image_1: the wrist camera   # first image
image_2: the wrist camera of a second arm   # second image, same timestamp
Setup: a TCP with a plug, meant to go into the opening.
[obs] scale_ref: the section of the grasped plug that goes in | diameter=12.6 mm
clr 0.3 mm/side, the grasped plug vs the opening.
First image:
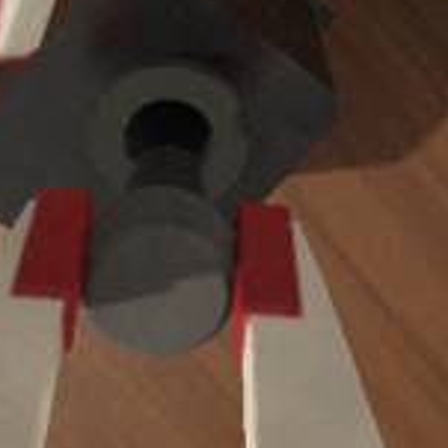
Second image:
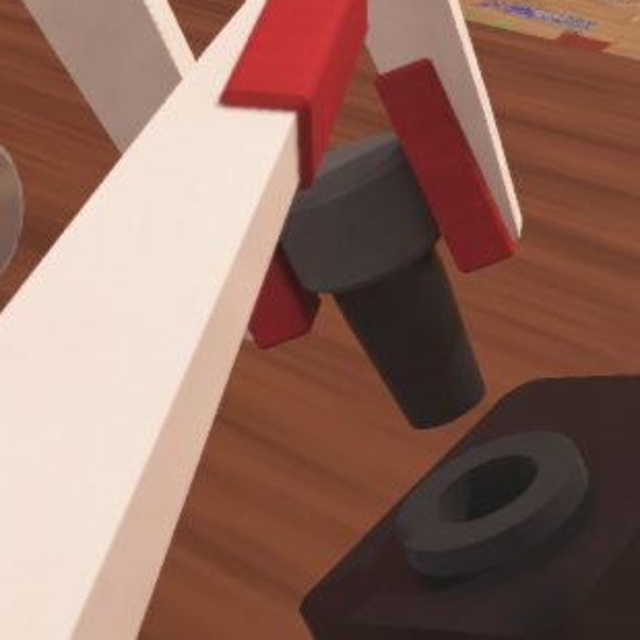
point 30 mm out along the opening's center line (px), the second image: [382, 268]
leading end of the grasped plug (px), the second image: [447, 405]
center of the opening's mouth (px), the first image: [169, 140]
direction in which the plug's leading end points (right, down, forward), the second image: [0.36, 0.89, 0.26]
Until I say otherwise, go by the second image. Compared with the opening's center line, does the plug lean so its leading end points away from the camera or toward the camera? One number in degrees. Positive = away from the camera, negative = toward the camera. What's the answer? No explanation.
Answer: 0.0
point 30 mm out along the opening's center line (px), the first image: [161, 240]
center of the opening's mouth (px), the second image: [486, 488]
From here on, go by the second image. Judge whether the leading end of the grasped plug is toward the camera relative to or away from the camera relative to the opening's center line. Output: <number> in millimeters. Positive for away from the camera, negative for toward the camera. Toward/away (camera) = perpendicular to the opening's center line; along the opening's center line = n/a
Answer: 0.2
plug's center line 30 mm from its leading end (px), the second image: [341, 178]
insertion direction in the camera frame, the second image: [0.36, 0.89, 0.26]
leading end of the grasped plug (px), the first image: [166, 176]
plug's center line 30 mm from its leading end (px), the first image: [157, 290]
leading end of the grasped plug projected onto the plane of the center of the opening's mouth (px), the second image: [486, 487]
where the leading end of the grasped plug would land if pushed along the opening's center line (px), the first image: [169, 142]
